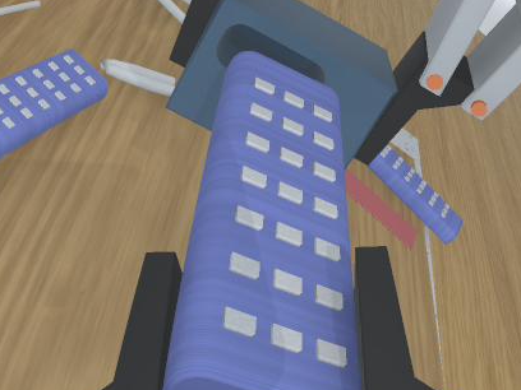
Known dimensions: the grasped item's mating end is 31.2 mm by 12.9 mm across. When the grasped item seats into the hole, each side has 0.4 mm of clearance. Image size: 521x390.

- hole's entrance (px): (270, 65)
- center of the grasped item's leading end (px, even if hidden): (282, 87)
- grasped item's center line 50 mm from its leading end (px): (274, 207)
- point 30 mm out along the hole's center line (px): (259, 101)
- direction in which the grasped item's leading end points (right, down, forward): [-0.06, -0.61, 0.79]
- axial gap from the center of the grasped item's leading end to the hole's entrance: 11 mm
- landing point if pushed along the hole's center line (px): (285, 74)
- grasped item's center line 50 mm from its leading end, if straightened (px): (264, 169)

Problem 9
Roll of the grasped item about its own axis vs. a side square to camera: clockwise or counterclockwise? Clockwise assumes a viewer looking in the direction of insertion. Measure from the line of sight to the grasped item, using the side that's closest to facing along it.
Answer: clockwise

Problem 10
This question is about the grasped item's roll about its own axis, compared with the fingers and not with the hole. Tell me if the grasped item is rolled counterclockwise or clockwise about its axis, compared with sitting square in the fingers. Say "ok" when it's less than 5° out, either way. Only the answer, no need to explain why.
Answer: clockwise

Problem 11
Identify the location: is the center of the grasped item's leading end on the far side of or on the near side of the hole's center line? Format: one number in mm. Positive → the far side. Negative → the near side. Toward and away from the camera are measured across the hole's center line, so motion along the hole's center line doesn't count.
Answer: 2

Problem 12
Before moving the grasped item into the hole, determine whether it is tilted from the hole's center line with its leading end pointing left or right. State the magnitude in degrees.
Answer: left, 4°

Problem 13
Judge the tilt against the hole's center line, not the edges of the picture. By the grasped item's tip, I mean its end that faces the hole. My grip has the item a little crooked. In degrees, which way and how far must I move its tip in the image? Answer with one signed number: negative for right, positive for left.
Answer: -4°

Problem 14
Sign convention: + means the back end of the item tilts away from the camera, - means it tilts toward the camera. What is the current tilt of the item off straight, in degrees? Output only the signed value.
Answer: +9

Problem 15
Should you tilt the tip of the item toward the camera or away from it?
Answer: away
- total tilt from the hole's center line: 10°
